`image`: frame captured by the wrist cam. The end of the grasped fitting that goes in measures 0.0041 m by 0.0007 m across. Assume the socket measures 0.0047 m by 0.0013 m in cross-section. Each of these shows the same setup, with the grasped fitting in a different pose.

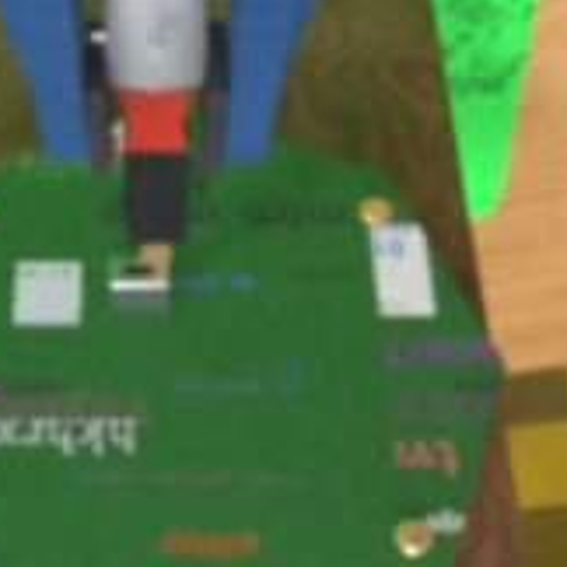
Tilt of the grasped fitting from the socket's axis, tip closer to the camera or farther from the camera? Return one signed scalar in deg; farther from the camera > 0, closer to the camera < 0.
0
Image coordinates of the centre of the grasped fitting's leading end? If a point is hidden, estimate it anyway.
(156, 260)
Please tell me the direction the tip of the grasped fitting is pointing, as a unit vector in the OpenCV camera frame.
[0.00, 0.42, 0.91]

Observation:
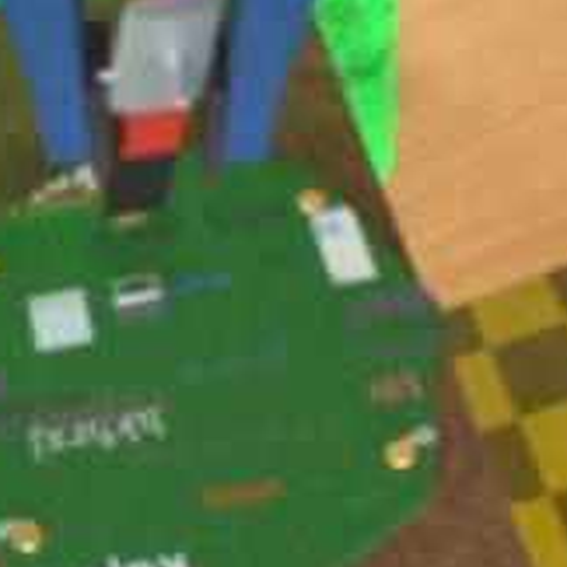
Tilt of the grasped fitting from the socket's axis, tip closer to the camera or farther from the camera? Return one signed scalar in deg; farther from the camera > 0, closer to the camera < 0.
+14
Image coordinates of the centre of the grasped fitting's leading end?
(129, 221)
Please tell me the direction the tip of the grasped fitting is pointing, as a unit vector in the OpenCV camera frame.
[-0.10, 0.21, 0.97]

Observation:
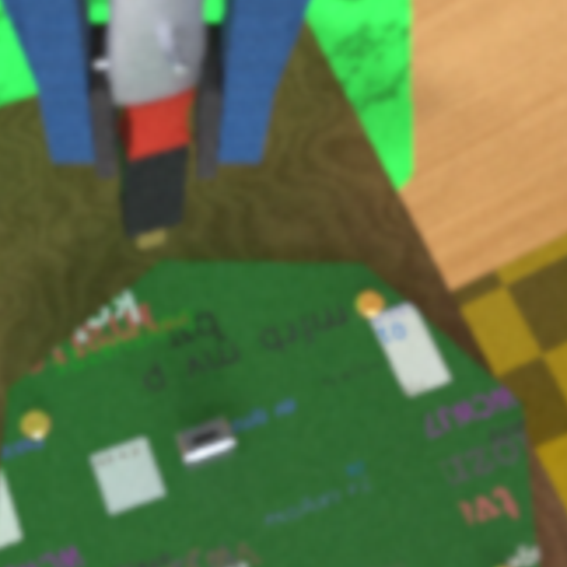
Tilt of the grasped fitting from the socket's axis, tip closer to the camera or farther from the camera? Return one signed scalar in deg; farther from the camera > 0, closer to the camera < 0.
+2
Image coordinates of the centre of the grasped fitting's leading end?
(151, 243)
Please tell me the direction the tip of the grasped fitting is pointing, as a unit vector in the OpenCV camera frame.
[-0.02, 0.33, 0.94]

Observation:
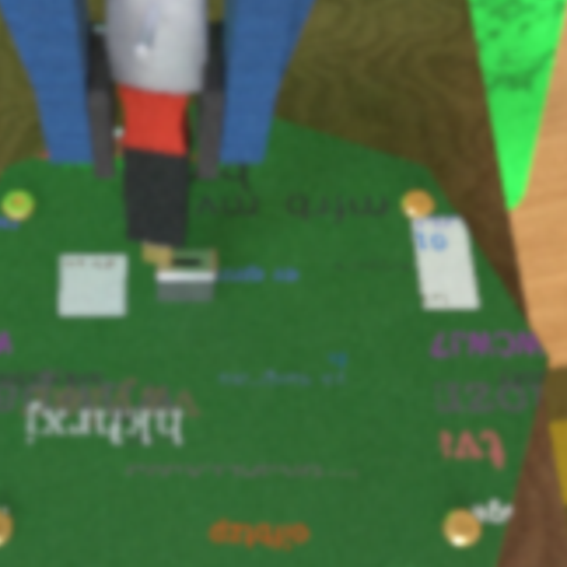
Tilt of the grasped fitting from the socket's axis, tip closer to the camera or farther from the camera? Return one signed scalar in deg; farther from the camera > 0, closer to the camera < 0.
0
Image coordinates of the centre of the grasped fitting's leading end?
(157, 260)
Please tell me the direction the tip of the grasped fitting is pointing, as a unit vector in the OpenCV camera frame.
[0.00, 0.42, 0.91]

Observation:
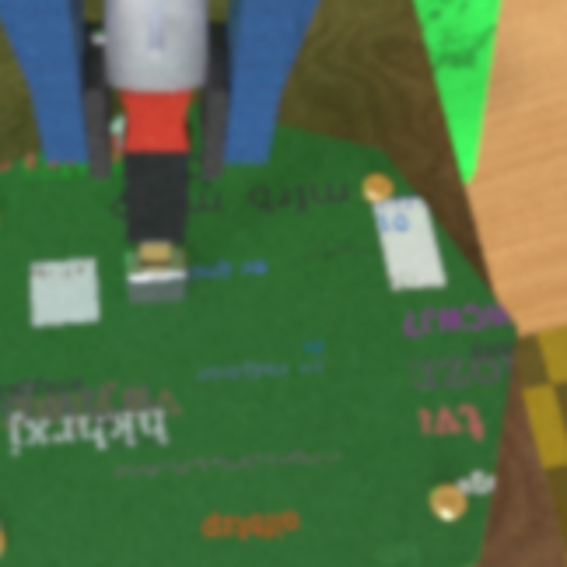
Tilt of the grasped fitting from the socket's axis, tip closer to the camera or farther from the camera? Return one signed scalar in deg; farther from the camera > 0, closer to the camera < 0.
+1
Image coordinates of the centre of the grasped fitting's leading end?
(156, 258)
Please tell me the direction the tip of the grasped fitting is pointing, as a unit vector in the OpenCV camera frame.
[0.00, 0.41, 0.91]

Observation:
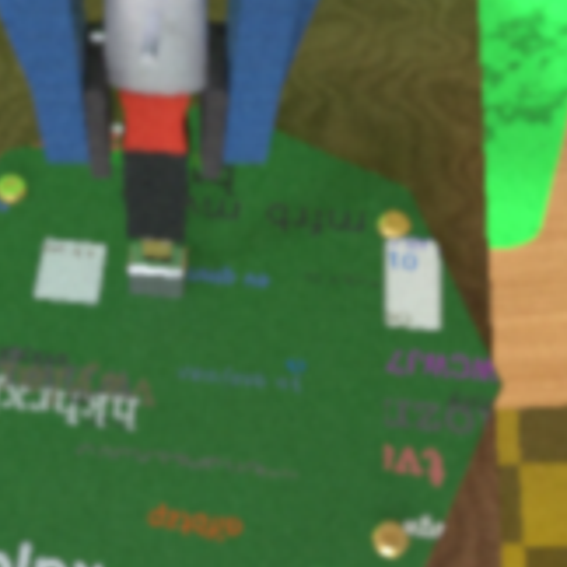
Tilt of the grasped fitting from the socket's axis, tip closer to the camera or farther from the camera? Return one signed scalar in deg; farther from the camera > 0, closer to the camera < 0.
+2
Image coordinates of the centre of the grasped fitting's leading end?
(157, 254)
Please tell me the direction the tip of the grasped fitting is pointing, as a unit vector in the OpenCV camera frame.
[0.00, 0.39, 0.92]

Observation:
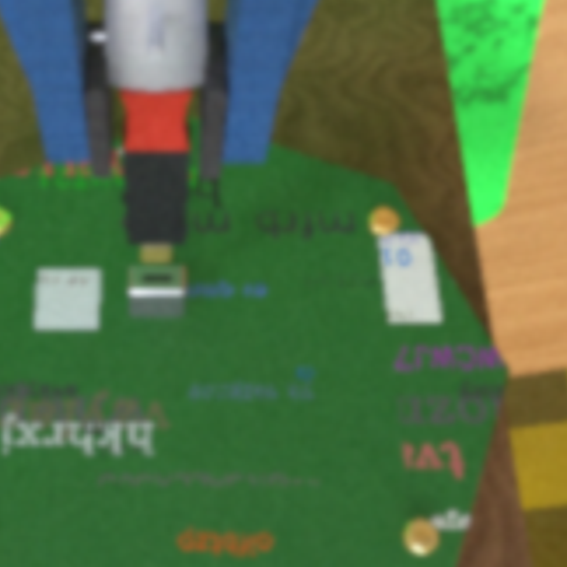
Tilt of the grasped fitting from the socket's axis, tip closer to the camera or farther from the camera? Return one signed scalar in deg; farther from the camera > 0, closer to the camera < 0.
0
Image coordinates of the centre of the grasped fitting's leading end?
(156, 260)
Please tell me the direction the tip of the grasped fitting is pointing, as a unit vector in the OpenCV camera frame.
[0.00, 0.42, 0.91]

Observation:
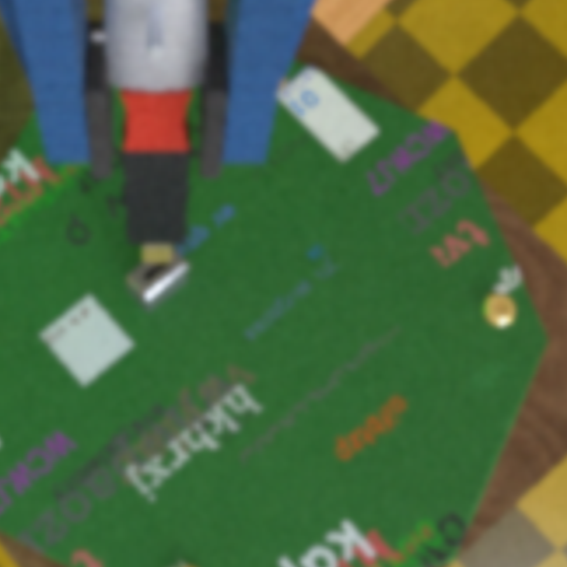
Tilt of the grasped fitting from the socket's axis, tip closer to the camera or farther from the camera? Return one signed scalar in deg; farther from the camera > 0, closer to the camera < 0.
-11
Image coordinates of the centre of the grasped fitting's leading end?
(156, 260)
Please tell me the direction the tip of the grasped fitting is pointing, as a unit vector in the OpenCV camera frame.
[0.00, 0.42, 0.91]
